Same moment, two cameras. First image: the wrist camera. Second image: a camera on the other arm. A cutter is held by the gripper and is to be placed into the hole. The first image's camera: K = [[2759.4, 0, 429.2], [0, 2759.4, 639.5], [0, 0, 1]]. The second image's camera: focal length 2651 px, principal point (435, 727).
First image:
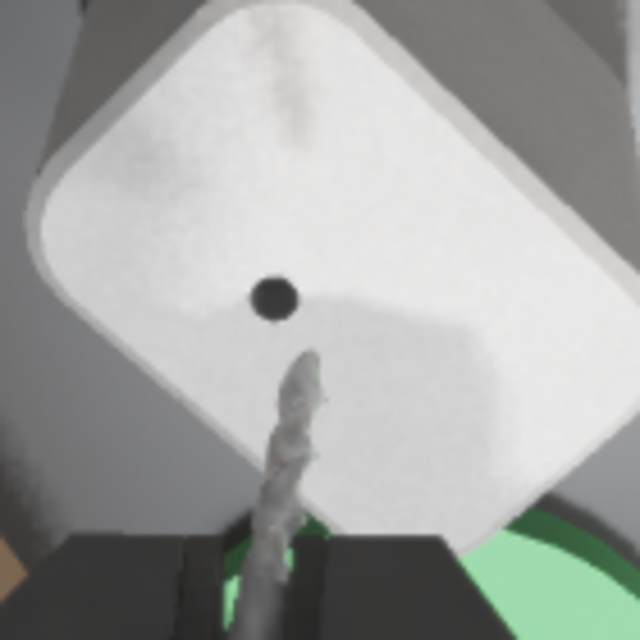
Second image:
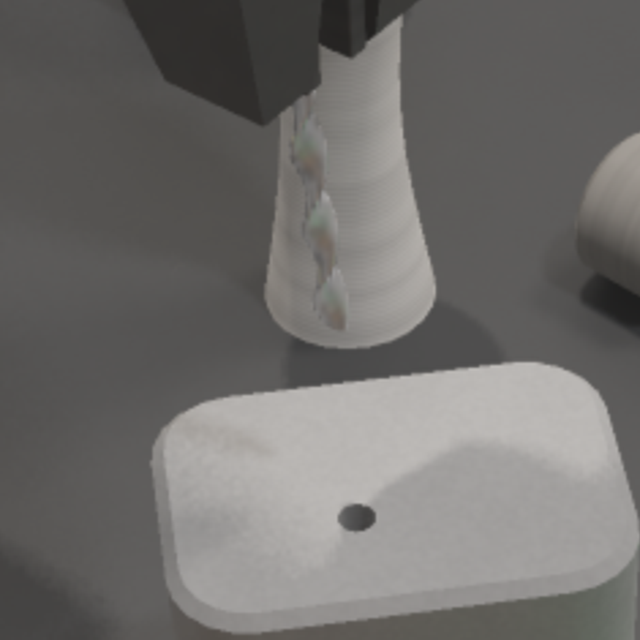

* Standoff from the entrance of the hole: 17.8 mm
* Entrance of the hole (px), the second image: (356, 517)
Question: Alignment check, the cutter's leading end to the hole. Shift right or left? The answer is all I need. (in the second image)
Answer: Right
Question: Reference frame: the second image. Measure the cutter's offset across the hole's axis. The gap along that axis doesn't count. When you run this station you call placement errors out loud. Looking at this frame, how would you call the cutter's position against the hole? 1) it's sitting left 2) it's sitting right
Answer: 1
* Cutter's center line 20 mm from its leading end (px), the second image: (303, 120)
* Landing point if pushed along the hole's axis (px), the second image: (343, 480)
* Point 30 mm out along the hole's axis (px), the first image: (250, 527)
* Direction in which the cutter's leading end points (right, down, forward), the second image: [0.08, 0.63, 0.77]
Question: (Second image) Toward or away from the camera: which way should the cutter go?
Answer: Toward the camera
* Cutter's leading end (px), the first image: (308, 371)
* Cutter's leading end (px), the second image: (333, 322)
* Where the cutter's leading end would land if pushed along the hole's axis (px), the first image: (318, 247)
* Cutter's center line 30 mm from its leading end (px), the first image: (261, 618)
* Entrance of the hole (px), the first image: (274, 298)
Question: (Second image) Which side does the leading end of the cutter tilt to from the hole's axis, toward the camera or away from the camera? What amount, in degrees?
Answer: 0 degrees
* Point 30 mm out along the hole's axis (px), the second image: (340, 239)
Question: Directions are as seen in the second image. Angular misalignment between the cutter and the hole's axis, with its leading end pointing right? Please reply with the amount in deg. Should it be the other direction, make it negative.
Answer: 4
